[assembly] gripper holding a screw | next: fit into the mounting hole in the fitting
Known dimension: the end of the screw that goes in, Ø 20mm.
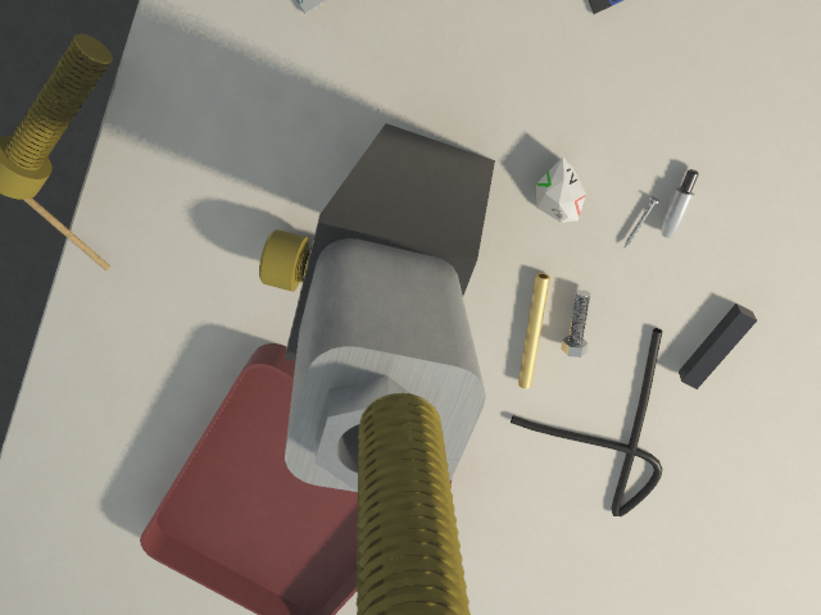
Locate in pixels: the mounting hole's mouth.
(373, 449)
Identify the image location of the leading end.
(399, 424)
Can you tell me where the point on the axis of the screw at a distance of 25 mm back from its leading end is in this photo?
(404, 498)
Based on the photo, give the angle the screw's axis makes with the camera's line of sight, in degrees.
37 degrees
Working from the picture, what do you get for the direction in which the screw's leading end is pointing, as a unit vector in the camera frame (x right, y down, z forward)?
[-0.06, -0.47, 0.88]
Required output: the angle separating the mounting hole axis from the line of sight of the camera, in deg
43 degrees
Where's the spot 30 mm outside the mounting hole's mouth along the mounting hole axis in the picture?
(375, 533)
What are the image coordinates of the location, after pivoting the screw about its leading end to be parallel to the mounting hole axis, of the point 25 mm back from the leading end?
(405, 504)
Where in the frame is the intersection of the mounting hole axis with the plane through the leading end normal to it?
(374, 506)
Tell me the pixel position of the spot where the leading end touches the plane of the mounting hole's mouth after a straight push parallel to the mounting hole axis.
(395, 370)
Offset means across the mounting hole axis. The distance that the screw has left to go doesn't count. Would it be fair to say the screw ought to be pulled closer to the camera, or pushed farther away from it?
pushed
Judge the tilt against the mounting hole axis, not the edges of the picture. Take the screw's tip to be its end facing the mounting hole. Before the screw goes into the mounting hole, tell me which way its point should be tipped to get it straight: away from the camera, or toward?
Toward
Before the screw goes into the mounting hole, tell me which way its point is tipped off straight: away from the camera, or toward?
Away
